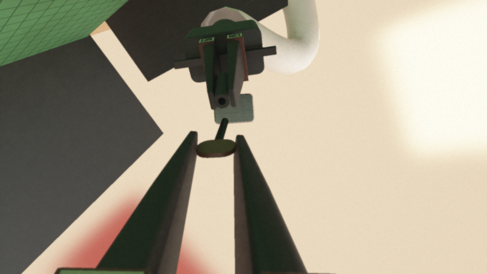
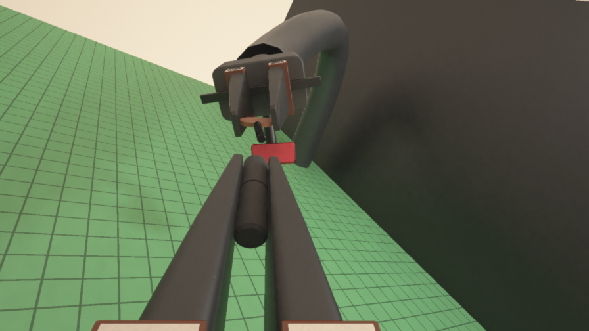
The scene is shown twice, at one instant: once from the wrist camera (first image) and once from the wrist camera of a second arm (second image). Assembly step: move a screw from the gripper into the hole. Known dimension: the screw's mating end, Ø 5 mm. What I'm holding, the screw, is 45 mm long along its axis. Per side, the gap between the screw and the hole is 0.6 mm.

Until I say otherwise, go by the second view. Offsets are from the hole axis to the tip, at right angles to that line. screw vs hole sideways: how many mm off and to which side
2.3 mm, right
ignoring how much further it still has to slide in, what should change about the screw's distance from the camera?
make it farther
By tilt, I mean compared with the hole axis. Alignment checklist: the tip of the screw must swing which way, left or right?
left
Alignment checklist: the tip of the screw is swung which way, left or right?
right
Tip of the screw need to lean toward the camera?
No
